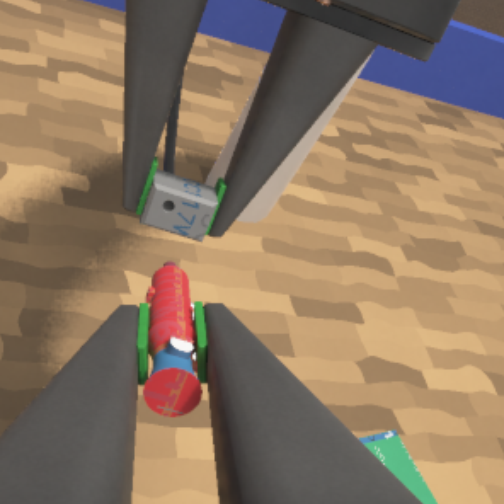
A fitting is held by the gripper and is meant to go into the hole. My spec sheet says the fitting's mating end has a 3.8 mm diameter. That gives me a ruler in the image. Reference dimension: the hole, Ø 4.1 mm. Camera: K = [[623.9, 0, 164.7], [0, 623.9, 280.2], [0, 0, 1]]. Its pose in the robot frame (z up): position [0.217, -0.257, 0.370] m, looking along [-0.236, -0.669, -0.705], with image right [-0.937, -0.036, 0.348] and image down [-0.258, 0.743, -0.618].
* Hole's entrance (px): (168, 206)
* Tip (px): (169, 267)
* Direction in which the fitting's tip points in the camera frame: [0.00, -0.43, 0.90]
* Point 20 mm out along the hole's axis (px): (169, 231)
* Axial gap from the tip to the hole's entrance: 43.6 mm
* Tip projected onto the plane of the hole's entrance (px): (168, 206)
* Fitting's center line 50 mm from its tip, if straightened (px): (172, 380)
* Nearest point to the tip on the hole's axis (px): (169, 267)

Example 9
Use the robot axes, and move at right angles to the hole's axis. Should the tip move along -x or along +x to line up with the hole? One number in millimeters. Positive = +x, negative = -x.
0.0

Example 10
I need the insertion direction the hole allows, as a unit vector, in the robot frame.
[-0.08, -0.95, -0.31]

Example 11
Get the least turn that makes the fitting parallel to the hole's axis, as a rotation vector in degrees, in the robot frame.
[-4, 0, 1]

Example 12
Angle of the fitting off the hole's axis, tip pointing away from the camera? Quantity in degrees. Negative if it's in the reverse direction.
4

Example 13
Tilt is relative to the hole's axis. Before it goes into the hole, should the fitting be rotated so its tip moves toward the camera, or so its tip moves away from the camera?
It should be rotated so its tip moves toward the camera.

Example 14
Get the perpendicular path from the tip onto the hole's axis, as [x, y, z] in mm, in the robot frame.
[0.0, 0.0, 0.0]
